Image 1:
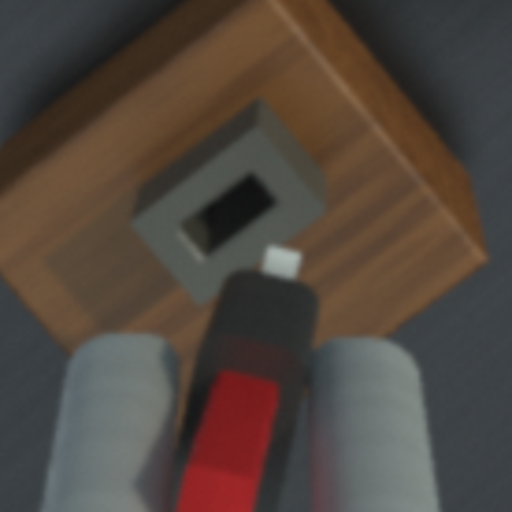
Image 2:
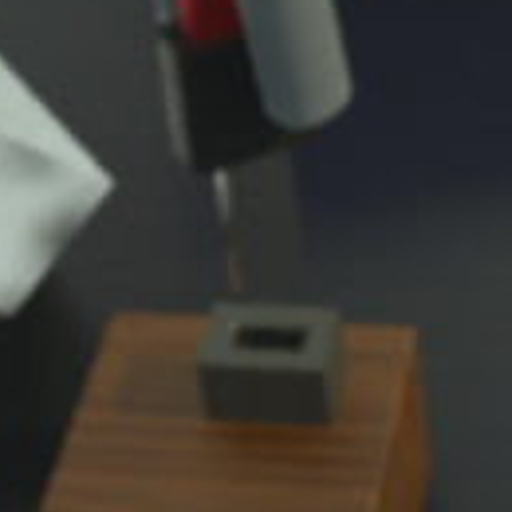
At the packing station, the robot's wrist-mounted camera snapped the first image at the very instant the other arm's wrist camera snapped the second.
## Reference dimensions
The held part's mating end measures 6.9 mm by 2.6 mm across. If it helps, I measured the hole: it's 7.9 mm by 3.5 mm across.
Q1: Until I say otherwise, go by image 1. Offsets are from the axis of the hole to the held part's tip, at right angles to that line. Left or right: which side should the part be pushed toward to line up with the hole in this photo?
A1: left

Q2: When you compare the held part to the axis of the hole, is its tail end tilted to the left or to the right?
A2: left

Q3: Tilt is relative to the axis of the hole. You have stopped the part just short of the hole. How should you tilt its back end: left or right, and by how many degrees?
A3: Right, 4°

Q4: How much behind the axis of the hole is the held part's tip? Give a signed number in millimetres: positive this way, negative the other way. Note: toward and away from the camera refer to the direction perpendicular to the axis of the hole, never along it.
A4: 1.3

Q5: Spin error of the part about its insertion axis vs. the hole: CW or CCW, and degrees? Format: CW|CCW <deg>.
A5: CCW 39

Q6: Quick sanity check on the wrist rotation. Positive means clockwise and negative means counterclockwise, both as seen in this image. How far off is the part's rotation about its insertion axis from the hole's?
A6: -39°

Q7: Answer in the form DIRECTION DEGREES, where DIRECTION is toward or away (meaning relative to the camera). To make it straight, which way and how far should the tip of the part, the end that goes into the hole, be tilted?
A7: toward 4

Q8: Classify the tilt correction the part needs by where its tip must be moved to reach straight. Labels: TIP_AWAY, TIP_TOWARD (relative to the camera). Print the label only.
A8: TIP_TOWARD

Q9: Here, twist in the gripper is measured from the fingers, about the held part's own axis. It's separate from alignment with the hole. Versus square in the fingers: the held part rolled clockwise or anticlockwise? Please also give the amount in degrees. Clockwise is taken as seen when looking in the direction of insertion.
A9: 11° clockwise
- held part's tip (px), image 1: (275, 290)
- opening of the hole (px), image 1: (228, 217)
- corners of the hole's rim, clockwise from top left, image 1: (178, 229), (251, 173), (277, 205), (204, 260)
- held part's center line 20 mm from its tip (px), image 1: (249, 386)
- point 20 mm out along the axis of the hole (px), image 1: (214, 314)
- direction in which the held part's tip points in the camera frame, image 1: [0.10, -0.08, 0.99]
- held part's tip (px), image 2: (268, 283)
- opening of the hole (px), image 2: (267, 336)
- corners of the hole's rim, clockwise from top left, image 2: (235, 323), (307, 326), (300, 349), (228, 345)
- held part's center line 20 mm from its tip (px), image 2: (246, 112)
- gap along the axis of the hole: 11.2 mm
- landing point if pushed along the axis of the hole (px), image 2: (281, 363)
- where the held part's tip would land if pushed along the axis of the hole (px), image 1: (279, 237)

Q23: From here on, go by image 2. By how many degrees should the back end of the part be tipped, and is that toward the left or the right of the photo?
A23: 2°, toward the left.

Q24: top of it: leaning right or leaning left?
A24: right
